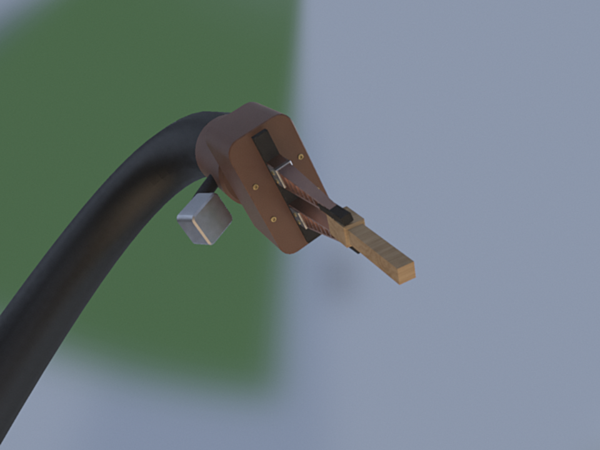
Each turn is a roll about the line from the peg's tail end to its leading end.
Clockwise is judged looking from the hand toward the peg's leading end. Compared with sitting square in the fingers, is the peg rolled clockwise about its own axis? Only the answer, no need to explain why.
No

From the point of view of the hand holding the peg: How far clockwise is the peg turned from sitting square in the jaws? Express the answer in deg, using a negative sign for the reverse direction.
-13
